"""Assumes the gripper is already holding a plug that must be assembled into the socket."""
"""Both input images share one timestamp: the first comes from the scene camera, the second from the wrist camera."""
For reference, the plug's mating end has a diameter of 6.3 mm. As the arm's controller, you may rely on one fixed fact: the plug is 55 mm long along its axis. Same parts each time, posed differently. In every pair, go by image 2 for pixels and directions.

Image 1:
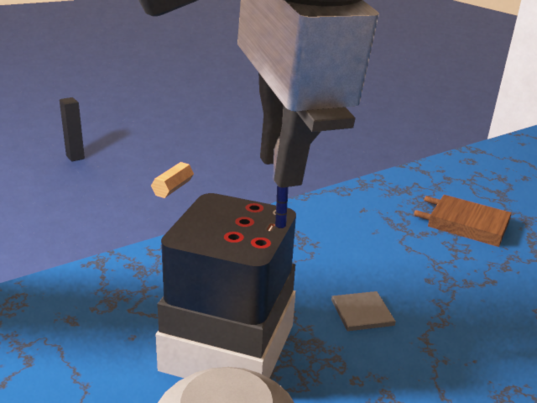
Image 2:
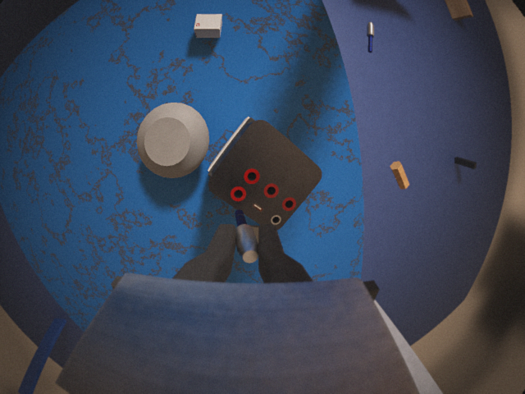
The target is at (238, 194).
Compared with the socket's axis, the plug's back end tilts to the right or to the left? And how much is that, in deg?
2° right
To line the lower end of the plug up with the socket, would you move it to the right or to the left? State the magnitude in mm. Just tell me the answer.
1.9 mm right
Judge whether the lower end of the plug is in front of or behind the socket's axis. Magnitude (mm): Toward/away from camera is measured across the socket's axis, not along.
11.4 mm behind

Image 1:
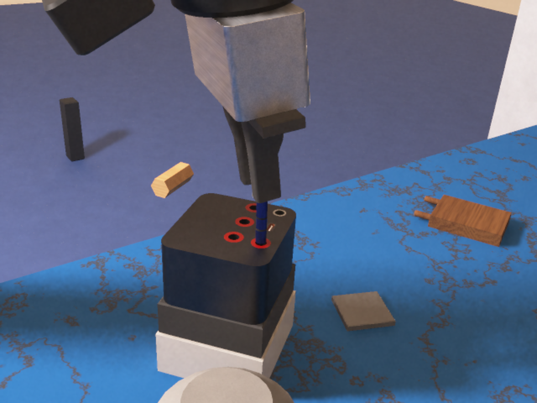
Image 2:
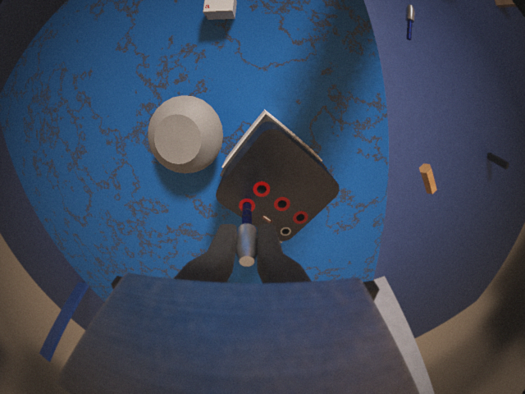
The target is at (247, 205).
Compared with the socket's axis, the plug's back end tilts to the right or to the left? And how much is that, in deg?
2° right
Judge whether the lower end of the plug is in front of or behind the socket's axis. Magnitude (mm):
0.1 mm in front

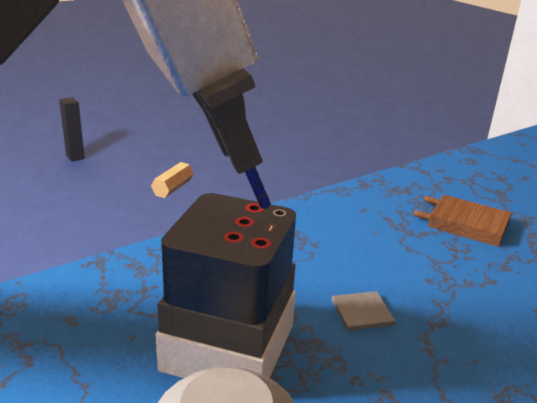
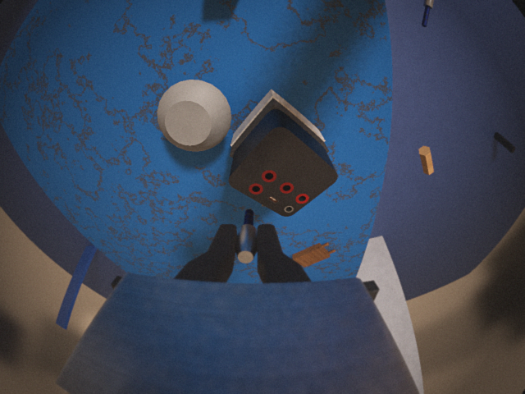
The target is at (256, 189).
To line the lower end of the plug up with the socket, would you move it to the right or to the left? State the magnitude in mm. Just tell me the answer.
4.3 mm right
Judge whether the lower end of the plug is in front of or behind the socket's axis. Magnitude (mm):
0.4 mm behind

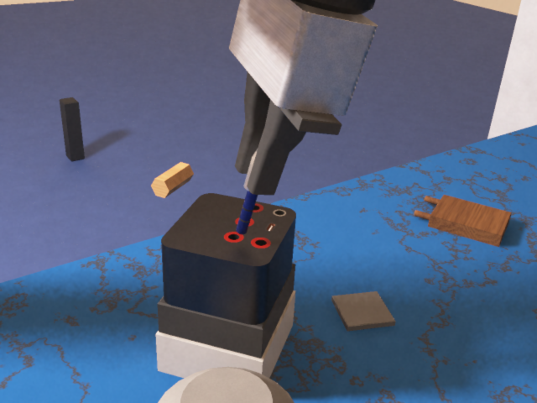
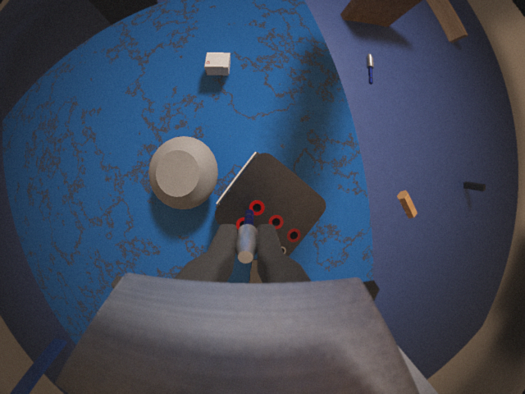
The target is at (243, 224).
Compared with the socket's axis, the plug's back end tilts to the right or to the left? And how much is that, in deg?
5° left
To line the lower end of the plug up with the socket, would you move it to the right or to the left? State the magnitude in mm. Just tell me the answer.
4.2 mm left
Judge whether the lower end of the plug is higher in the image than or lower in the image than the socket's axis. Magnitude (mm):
11.0 mm higher

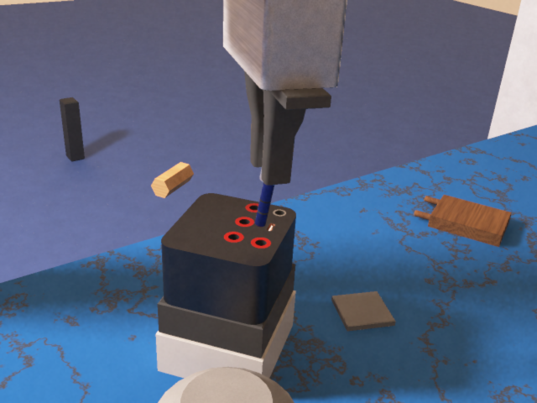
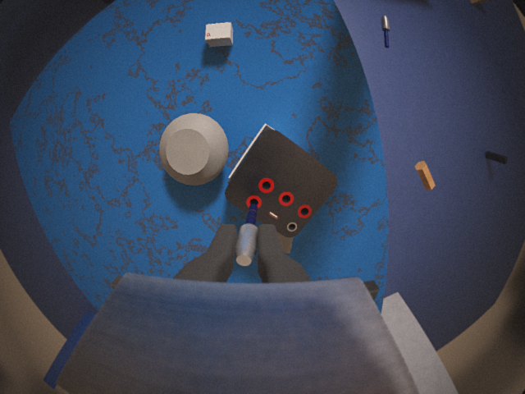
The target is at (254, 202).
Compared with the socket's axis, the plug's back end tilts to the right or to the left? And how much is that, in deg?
4° left
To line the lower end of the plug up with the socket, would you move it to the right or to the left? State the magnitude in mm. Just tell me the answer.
0.1 mm right
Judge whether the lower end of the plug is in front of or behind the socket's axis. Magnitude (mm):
1.2 mm in front
